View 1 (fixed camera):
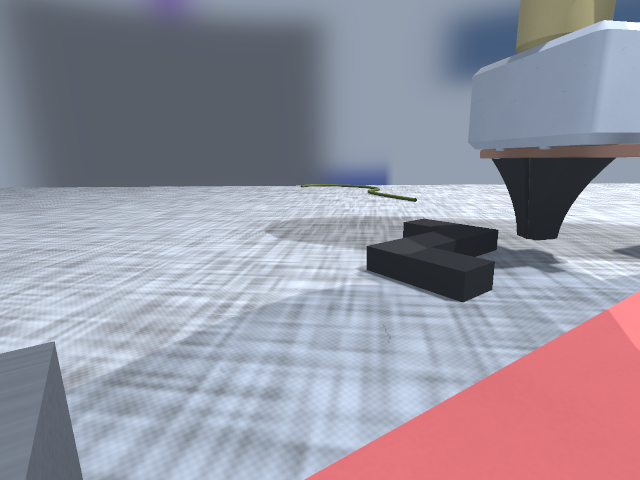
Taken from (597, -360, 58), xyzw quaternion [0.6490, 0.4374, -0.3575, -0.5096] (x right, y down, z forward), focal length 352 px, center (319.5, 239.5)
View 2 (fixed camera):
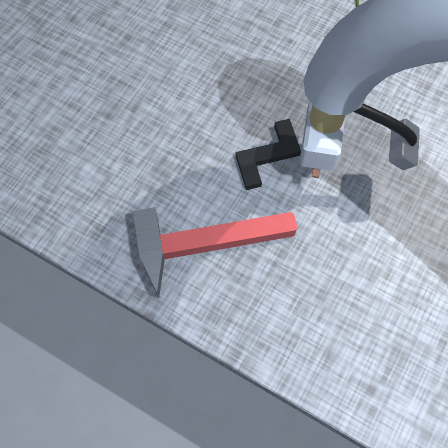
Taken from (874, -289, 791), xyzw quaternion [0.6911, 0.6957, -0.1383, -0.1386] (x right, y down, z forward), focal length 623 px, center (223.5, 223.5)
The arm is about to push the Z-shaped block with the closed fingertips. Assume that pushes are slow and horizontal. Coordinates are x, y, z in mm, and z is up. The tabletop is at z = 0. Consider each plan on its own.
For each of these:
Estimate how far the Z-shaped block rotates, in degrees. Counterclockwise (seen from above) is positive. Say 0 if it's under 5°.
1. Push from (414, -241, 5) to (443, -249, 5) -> 16
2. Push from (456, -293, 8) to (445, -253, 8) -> 0
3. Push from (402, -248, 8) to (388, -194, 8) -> -24
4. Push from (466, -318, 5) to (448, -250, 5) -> 0
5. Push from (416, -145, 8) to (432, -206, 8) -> 0
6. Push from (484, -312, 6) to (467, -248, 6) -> 10
